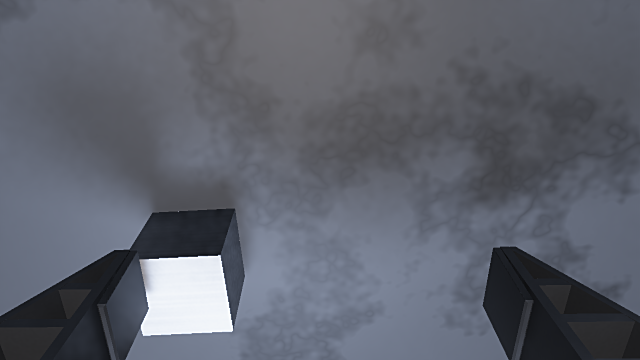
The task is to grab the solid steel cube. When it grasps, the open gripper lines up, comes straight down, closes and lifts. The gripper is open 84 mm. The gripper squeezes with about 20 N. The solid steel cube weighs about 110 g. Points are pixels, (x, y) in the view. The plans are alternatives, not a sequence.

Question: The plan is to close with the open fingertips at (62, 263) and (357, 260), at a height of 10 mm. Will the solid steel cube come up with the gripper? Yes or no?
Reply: Yes

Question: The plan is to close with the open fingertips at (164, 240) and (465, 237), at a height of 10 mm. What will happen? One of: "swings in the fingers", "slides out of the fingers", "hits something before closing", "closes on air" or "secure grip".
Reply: hits something before closing

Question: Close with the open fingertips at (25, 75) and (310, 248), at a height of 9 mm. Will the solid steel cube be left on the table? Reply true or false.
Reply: true

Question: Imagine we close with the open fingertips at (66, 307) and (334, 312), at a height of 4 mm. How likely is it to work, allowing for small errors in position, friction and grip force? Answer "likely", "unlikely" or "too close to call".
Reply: too close to call
